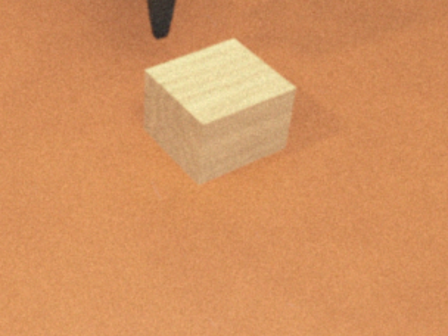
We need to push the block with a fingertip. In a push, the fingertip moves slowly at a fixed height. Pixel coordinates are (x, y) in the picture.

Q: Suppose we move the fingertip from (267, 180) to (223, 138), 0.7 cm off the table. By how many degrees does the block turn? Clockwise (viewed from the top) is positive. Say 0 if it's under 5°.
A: 0
